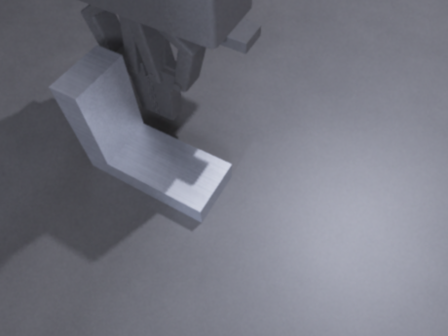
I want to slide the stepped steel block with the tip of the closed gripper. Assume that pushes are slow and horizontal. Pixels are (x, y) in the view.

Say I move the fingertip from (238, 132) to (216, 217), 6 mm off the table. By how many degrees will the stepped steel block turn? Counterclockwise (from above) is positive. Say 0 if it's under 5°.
-34
